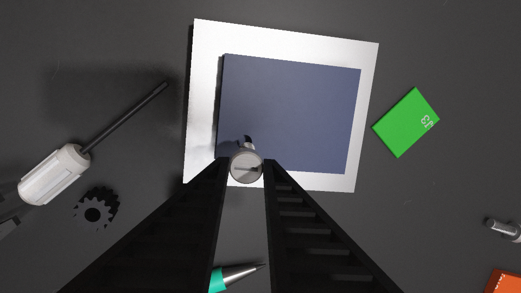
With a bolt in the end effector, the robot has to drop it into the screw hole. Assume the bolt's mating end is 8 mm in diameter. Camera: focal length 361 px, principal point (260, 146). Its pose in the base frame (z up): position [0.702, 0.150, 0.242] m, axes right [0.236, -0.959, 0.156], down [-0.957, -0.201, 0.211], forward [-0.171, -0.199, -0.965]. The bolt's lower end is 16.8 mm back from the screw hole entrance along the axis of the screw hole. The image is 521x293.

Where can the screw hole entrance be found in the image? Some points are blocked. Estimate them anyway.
(244, 142)
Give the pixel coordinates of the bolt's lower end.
(247, 149)
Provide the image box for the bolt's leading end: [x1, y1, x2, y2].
[239, 141, 254, 156]
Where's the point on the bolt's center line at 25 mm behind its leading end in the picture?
(246, 165)
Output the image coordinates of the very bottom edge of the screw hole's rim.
(244, 149)
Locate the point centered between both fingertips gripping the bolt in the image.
(246, 164)
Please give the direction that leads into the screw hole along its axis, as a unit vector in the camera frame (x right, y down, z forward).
[-0.16, -0.21, 0.97]
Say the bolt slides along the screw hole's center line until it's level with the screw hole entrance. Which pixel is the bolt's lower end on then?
(243, 142)
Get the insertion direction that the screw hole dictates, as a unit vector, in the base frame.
[0.00, 0.00, -1.00]
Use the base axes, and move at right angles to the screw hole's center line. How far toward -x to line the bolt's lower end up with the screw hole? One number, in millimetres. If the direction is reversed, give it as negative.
-0.3
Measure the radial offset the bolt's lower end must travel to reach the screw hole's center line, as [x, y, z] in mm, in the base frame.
[0.3, -0.5, 0.0]
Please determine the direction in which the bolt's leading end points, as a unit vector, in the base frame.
[0.10, -0.11, -0.99]
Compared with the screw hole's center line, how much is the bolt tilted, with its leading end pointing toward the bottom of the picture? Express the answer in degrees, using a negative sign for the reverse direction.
-4
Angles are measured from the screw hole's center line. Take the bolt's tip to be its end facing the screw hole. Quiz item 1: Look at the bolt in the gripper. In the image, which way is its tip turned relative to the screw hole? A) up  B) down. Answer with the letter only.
A
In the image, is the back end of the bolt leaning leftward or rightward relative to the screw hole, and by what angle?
Leftward, 8°
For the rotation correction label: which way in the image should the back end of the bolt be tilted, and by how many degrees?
Right, 8°
